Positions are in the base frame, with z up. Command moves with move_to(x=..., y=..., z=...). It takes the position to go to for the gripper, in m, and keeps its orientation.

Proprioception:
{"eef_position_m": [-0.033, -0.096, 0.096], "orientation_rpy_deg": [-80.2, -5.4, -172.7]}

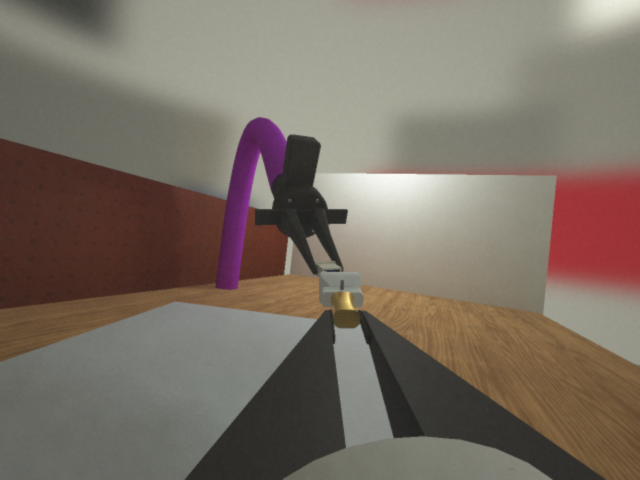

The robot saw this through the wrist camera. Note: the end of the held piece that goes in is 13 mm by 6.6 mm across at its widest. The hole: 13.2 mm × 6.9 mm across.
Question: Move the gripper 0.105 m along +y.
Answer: move_to(x=-0.033, y=0.009, z=0.096)
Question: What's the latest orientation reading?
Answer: [-80.2, -5.4, -172.7]
